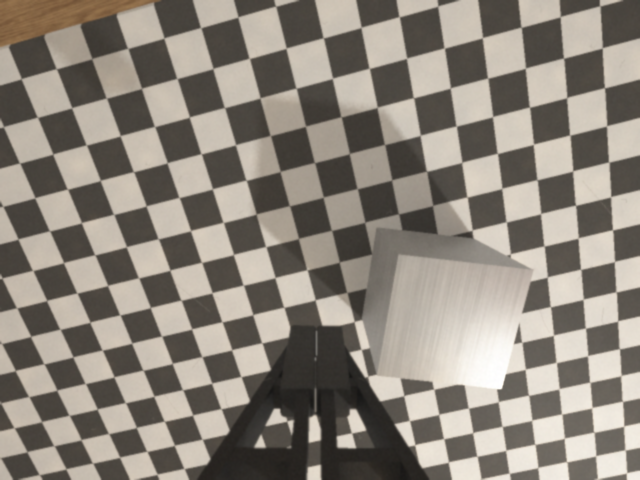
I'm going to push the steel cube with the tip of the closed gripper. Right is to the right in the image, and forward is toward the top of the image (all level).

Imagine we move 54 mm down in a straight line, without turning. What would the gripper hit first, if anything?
Nothing
